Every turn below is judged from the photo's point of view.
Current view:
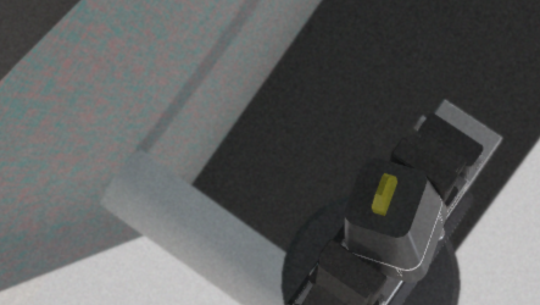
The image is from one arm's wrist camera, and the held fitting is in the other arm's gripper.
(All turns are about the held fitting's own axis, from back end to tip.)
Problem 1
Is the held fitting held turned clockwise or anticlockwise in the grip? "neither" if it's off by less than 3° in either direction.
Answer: Anticlockwise
